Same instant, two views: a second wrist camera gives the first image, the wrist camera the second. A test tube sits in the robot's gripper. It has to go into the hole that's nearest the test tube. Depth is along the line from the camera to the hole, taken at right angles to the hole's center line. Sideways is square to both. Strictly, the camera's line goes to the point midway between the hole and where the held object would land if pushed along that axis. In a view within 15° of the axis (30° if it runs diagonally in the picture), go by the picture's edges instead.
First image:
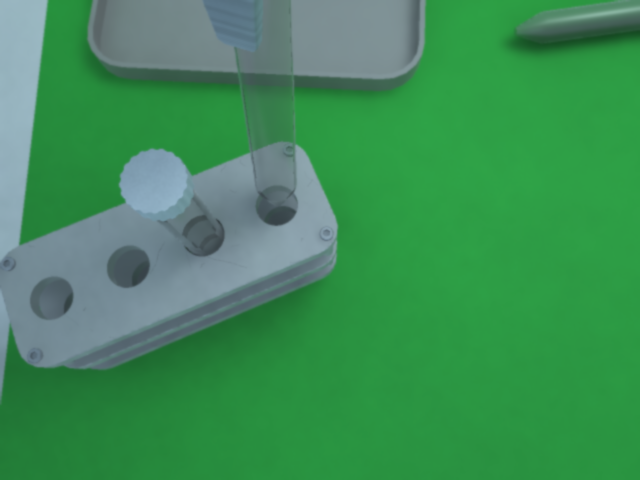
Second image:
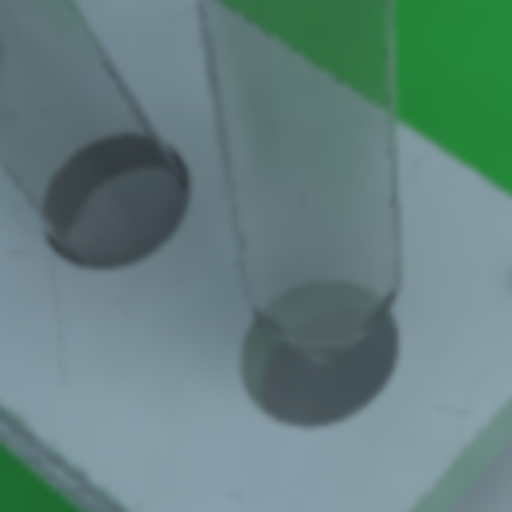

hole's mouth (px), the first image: (276, 205)
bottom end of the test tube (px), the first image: (277, 202)
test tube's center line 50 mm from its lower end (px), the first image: (269, 114)
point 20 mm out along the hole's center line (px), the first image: (271, 187)
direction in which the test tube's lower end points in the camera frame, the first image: [-0.02, 0.45, 0.89]
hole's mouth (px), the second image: (319, 352)
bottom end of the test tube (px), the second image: (327, 348)
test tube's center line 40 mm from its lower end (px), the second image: (303, 87)
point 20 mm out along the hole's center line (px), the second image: (255, 249)
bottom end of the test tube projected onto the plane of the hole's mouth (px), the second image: (329, 350)
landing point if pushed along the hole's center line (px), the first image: (277, 202)
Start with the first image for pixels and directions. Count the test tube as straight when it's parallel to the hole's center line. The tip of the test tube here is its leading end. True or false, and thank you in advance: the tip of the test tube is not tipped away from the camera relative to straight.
True
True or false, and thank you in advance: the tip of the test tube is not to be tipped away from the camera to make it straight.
False
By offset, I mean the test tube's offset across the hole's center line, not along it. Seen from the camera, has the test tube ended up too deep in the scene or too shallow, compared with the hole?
Too deep
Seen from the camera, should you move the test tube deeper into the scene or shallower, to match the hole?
Shallower
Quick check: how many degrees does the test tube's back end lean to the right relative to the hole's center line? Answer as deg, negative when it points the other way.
6
